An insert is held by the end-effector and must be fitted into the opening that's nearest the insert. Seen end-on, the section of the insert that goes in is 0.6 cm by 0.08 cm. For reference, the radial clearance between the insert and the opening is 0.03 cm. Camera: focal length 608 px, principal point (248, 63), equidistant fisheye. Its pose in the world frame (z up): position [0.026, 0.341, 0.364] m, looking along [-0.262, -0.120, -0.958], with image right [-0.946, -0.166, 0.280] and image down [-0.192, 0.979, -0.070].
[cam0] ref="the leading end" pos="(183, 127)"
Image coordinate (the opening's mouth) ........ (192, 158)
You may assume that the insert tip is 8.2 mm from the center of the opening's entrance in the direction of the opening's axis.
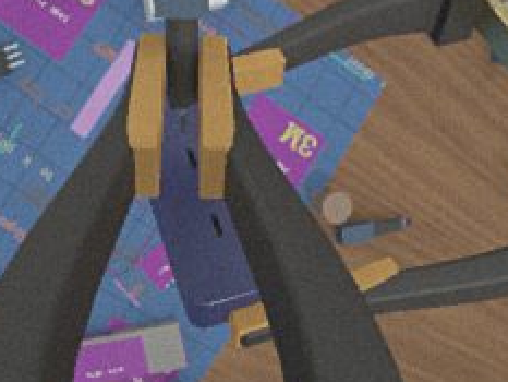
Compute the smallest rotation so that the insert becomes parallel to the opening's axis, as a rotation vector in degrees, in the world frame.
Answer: [-17, -4, 2]
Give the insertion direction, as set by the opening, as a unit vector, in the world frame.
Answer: [-0.23, 0.61, -0.76]
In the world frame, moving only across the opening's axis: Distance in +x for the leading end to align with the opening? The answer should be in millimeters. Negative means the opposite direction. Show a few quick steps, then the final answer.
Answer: Move right ≈ 2.5 mm, along [-0.97, -0.13, 0.18]
Move away from the camera ≈ -3.3 mm, along [-0.01, -0.78, -0.62]
x: 2.5 × -0.97 + -3.3 × -0.01 = -2.4 mm
Answer: -2.4
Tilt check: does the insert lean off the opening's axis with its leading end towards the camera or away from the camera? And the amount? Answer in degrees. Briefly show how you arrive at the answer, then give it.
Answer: Leading end at (183, 127)
30 mm back along its center line: (181, 15)
If it were straight, that would be at (186, 39)
The difference has a component of 28.7 px away from the camera
At about 3.14 px/mm, that's 28.7 / 3.14 = 9.1 mm
Its rear end leans asin(9.1 / 30) = 18° that way, so its leading end points towards the camera
Answer: towards, 18 degrees
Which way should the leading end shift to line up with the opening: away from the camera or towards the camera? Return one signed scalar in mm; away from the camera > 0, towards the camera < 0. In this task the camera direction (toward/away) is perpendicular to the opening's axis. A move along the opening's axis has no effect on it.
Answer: -3.3
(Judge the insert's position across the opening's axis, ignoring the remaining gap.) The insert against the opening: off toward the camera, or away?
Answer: away
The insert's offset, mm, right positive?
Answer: -2.5 mm
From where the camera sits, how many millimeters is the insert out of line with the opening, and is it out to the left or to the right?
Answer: 2.5 mm, to the left
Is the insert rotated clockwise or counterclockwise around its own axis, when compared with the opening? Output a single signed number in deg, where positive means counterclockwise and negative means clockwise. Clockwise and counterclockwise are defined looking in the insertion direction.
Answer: -17
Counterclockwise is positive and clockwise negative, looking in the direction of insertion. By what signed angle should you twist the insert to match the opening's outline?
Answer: +17°
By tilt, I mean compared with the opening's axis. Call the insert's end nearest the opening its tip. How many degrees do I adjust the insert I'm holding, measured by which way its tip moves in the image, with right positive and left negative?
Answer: -3°
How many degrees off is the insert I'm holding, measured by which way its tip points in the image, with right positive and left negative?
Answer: 3°
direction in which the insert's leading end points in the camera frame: [-0.04, 0.88, 0.47]
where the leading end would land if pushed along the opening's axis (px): (182, 147)
